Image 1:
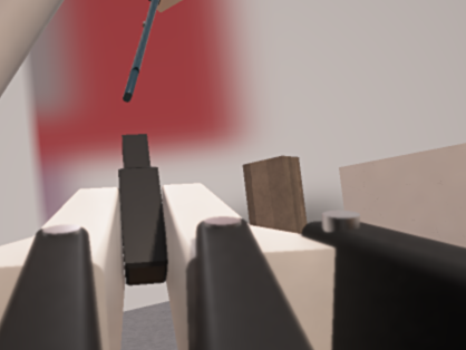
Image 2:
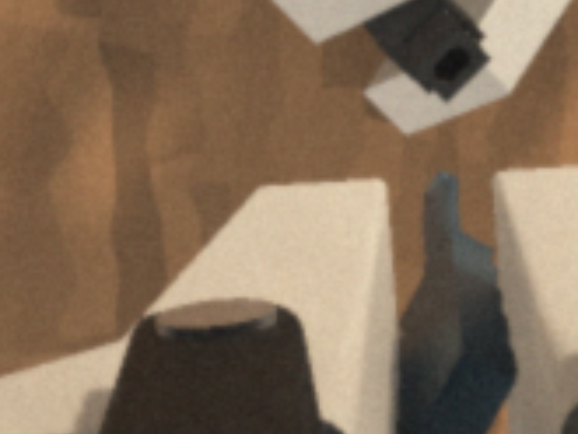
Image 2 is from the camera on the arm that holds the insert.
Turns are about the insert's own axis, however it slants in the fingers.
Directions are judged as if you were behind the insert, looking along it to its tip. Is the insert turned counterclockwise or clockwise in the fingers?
Clockwise
